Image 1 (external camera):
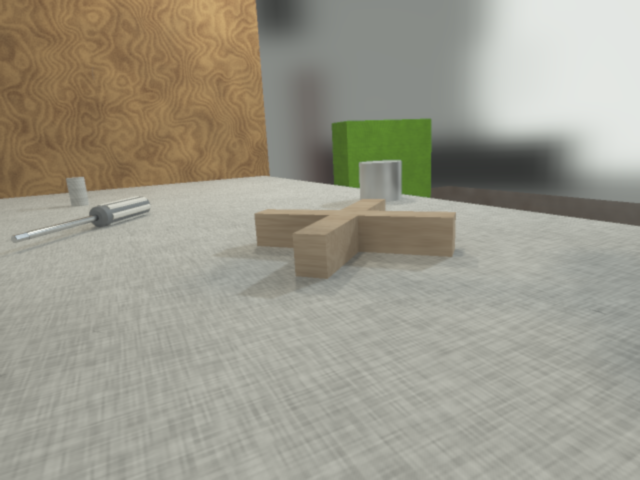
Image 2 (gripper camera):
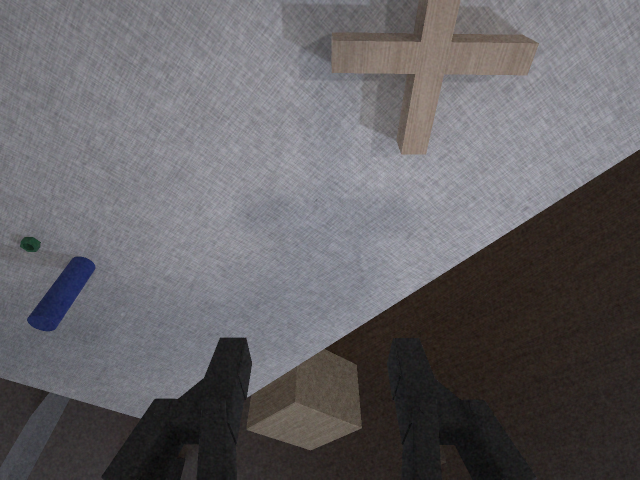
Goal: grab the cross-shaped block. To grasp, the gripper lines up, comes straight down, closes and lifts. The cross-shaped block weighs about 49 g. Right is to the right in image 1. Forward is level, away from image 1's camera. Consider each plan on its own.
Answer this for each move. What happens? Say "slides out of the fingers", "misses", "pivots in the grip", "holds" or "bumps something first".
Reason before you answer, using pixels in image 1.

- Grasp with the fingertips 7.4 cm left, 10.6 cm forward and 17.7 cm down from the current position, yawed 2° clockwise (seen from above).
Open fingertips: [265, 258] and [303, 238]
Their height above the table: -0.4 cm
Way in: a finger hits the table at [253, 252].
Answer: bumps something first

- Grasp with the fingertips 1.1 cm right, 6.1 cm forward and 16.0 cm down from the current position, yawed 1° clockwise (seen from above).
Open fingertips: [423, 242] and [437, 221]
Their height above the table: 1.3 cm
Way in: clear.
The fingers overlap it by 0.9 cm from their tips.
Width at the pads: 1.7 cm
Once gripped, the pads press on it head-on.
Weight: about 49 g
Center of mass: [348, 230], 4.9 cm horizontally from the middle of where it's gripped
The pads can hold that.
Answer: holds

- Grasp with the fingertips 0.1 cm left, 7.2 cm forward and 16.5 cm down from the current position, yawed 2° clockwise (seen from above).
Open fingertips: [393, 248] and [413, 227]
Their height above the table: 0.8 cm
Way in: clear.
The fingers overlap it by 1.4 cm from their tips.
Width at the pads: 1.7 cm
Once gripped, the pads press on it head-on.
Weight: about 49 g
Center of mass: [348, 230], 3.3 cm horizontally from the middle of where it's gripped
The pads can hold that.
Answer: holds

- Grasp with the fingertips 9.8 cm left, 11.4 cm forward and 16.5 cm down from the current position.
Open fingertips: [228, 237] and [269, 221]
Their height above the table: 0.8 cm
Way in: clear.
Between the pads: nothing. They close 0.3 cm to the side of it.
Answer: misses

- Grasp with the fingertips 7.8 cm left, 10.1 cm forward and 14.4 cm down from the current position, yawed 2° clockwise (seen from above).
Open fingertips: [253, 206] and [294, 194]
Their height above the table: 2.9 cm
Way in: clear.
Between the pads: nothing. They close 0.7 cm short of it.
Answer: misses

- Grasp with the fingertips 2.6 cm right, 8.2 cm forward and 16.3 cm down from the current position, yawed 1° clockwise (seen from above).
Open fingertips: [440, 237] and [450, 219]
Their height above the table: 1.0 cm
Way in: a finger hits the cross-shaped block at [453, 217].
Answer: bumps something first

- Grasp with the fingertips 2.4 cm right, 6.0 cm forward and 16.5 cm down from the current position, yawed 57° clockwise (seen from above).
Open fingertips: [410, 242] and [498, 234]
Their height above the table: 0.8 cm
Way in: a finger hits the cross-shaped block at [405, 217].
Answer: bumps something first
